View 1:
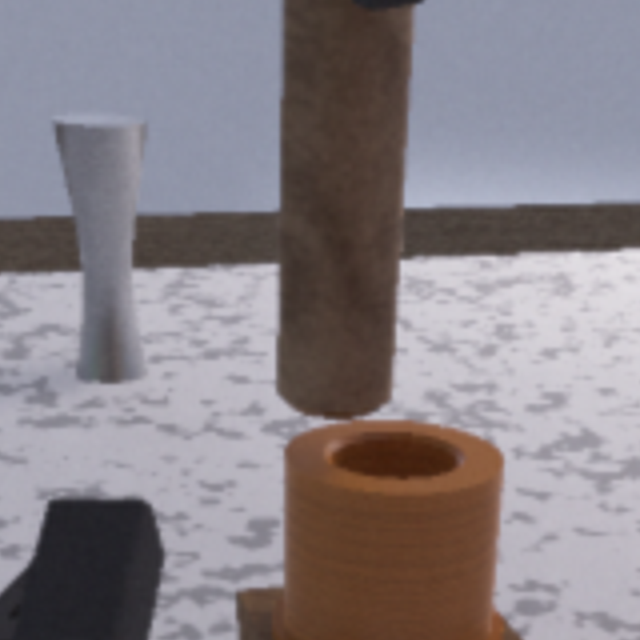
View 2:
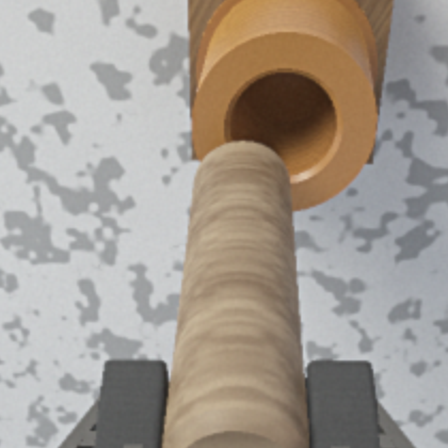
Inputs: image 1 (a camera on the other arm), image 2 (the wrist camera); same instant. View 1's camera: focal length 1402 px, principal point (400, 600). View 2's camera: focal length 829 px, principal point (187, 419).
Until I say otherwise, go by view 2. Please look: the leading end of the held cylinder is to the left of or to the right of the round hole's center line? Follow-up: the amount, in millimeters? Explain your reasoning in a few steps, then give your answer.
Tip at (241, 183), round hole at (282, 129)
Gap along the axis ≈ 6.9 mm
Pushed straight in, it lands at (243, 168)
Its miss has a component of 35.4 px left
Scale that way ≈ 4.93 px/mm
Offset = 35.4 / 4.93 = 7.2 mm
Answer: 7.2 mm left

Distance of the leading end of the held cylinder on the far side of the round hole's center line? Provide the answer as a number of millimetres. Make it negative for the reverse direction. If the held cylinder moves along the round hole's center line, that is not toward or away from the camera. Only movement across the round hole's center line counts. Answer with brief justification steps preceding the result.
View 2: tip at (241, 183), round hole at (282, 129)
View 1: tip at (334, 403), round hole at (394, 454)
Let g be the gap along the axis, d the offset away from view 2's camera, and s the offset to the right in view 2
s ≈ -7.2 mm
In view 2 it looks 10.5 mm out along the axis: 0.39 g + 0.92 d + 0.05 s = 10.5
In view 1 it looks 8.0 mm out along the axis: 0.94 g - 0.09 d - 0.32 s = 8.0
Solving: g = 6.9 mm, d = 8.9 mm
Answer: +8.9

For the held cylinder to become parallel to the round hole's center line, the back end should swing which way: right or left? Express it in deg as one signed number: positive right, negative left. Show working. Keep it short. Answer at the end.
Tip at (241, 183)
50 mm back along its center line: (238, 330)
If it were straight, that would be at (223, 330)
The difference has a component of 14.9 px right
At about 6.39 px/mm, that's 14.9 / 6.39 = 2.3 mm
Its back end leans asin(2.3 / 50) = 3° that way, so its tip points left
Answer: -3
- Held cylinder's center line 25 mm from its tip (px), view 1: (339, 254)
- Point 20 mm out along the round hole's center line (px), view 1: (399, 336)
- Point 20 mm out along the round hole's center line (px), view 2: (280, 174)
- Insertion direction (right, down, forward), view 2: [0.11, -0.67, 0.74]
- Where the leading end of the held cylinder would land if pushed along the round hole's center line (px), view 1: (333, 442)

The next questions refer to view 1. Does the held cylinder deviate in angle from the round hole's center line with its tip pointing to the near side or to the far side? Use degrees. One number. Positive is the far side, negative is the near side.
+3

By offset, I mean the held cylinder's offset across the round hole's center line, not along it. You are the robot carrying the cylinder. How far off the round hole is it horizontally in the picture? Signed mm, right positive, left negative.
-10.4 mm

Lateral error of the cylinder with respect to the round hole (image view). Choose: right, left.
Left
